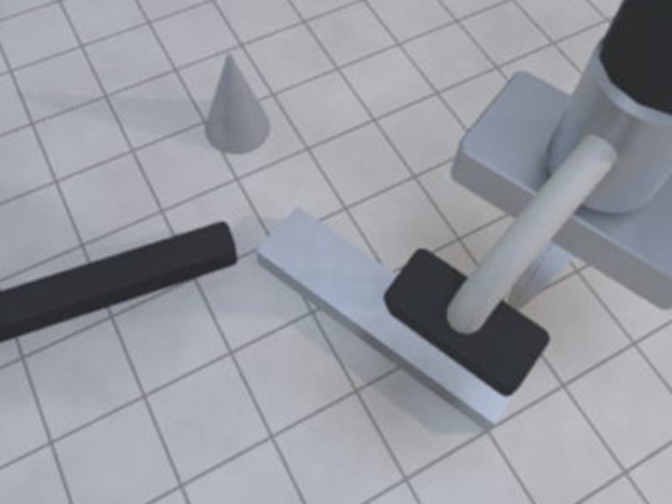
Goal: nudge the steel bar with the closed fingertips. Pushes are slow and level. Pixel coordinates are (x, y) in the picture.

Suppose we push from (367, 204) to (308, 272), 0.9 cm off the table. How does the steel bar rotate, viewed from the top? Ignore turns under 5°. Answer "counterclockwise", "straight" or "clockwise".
counterclockwise
